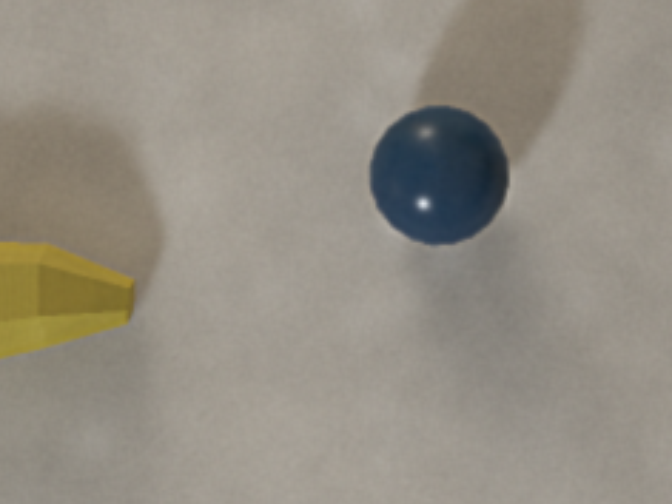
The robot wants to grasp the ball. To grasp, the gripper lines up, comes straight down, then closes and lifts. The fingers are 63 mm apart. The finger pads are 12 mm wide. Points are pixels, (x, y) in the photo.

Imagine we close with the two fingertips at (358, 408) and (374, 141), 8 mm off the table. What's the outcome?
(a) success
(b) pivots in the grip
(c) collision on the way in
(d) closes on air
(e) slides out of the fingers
c
